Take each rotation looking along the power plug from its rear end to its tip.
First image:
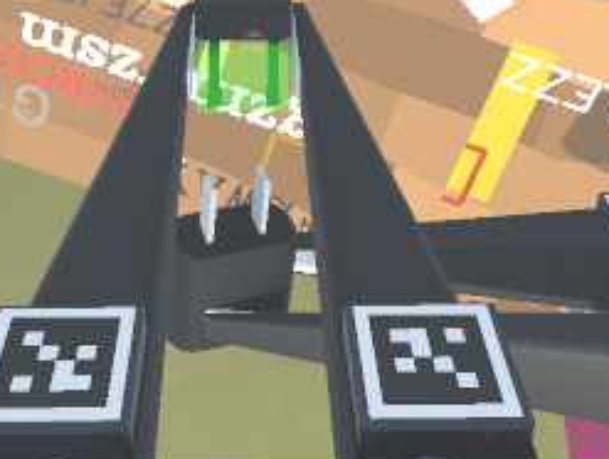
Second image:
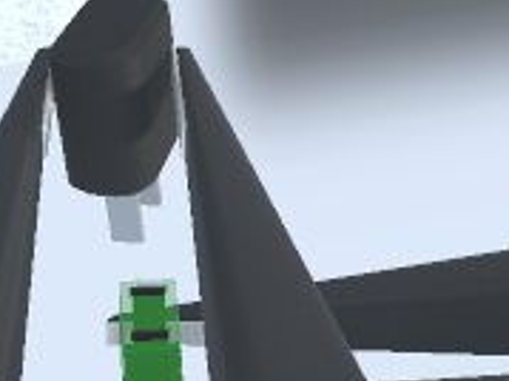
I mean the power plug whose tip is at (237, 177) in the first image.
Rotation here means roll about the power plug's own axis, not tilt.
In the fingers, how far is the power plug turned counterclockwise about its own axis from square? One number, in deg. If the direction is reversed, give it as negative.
-18

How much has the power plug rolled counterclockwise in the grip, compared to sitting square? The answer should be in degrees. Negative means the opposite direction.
-18
